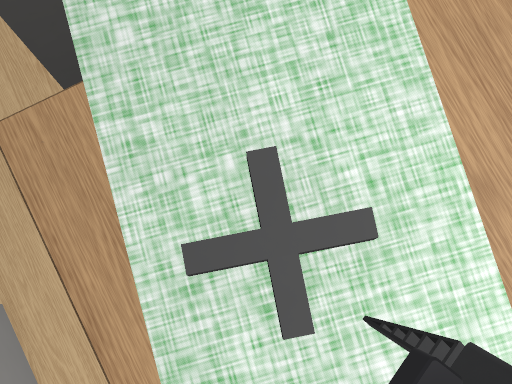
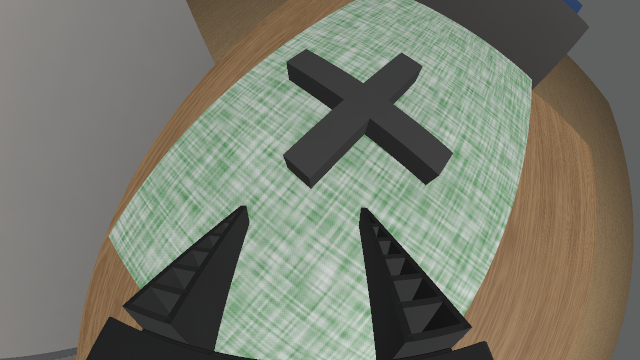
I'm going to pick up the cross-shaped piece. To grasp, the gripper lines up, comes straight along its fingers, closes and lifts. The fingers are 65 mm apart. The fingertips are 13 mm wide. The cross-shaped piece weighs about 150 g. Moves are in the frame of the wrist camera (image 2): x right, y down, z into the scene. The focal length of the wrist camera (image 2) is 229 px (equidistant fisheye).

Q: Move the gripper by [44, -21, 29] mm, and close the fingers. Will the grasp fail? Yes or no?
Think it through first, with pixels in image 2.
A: Open fingertips: [323, 179] and [412, 180]
Their height above the table: 12 mm
Way in: a finger hits the cross-shaped piece at [318, 172].
Answer: Yes

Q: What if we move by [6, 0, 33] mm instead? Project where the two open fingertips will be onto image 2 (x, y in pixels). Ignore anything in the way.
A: [269, 208] and [359, 209]

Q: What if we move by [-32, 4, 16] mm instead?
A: [212, 214] and [306, 218]

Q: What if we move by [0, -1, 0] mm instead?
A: [247, 212] and [359, 215]

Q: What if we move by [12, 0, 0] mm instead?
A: [267, 215] and [379, 216]

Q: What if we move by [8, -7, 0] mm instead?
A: [260, 202] and [373, 204]

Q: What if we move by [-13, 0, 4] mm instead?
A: [229, 212] and [336, 215]

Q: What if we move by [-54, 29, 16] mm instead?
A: [189, 247] and [273, 255]
